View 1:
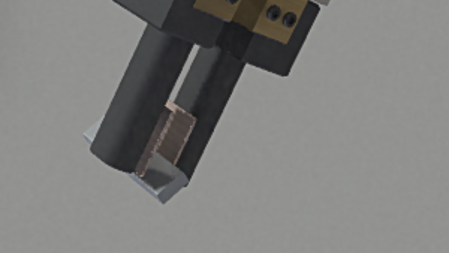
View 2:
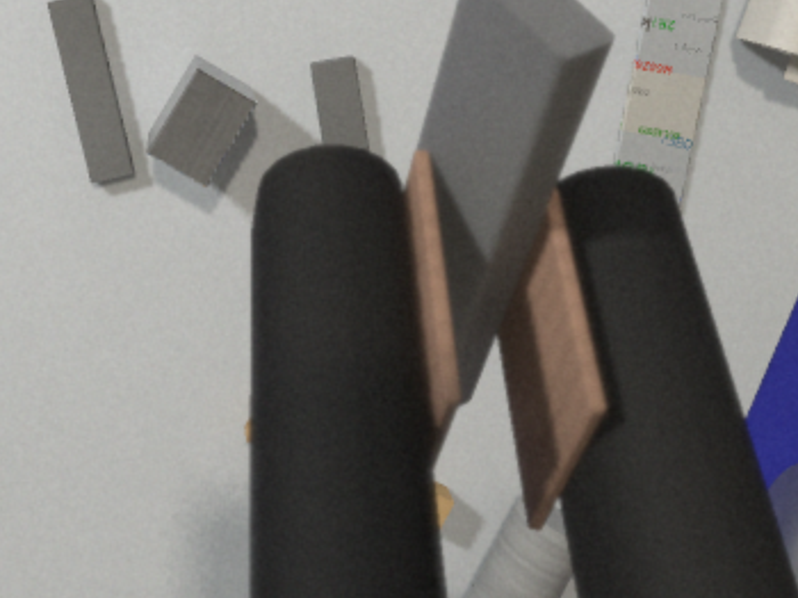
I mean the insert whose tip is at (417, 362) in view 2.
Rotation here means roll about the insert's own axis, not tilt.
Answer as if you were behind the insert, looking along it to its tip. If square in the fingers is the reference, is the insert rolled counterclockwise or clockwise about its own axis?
Counterclockwise
